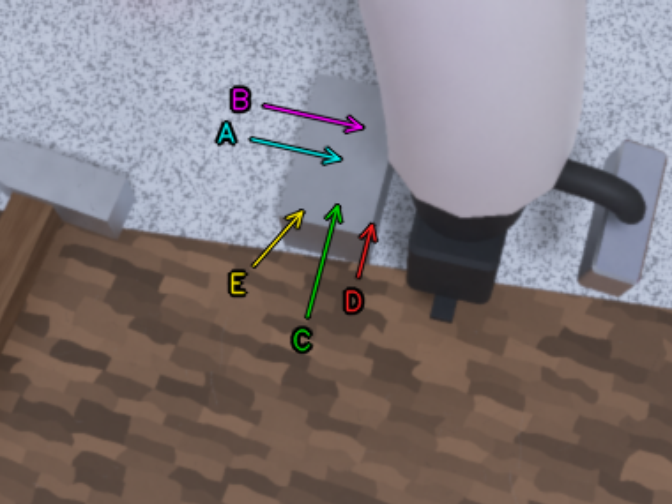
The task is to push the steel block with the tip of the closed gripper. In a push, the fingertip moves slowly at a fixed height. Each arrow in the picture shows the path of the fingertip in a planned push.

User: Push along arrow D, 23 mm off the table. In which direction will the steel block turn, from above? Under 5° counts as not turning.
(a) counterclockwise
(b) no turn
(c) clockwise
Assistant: a
